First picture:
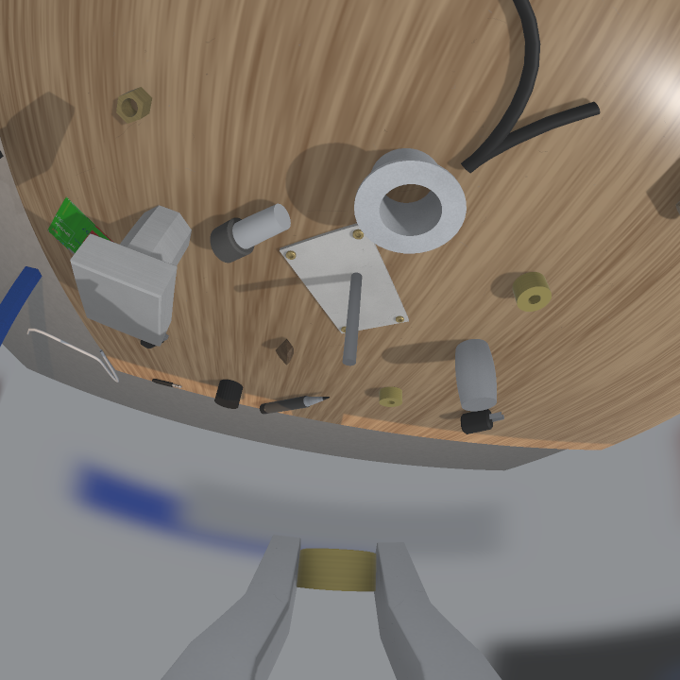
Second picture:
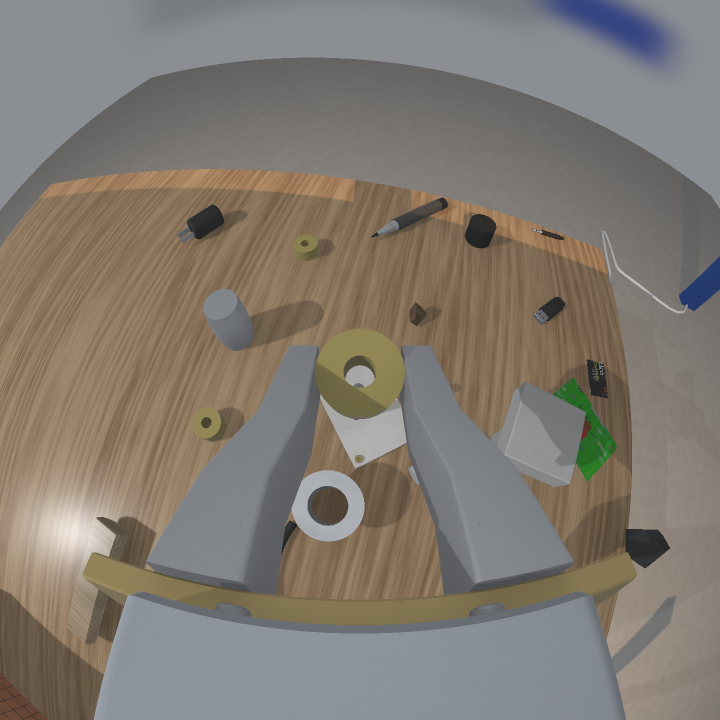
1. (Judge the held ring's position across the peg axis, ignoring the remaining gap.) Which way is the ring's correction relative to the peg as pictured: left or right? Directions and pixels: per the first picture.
Left

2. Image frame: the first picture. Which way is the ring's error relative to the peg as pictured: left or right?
Right

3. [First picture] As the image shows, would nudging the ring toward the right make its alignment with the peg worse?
Yes

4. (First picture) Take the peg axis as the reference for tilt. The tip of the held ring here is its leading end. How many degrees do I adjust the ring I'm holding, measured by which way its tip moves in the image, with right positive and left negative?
2.1°

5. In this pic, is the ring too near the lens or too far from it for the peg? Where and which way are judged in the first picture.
Too near

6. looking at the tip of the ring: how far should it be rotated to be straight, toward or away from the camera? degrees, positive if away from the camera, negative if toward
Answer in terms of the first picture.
-11.5°

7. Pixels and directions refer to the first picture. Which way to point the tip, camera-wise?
Toward the camera.
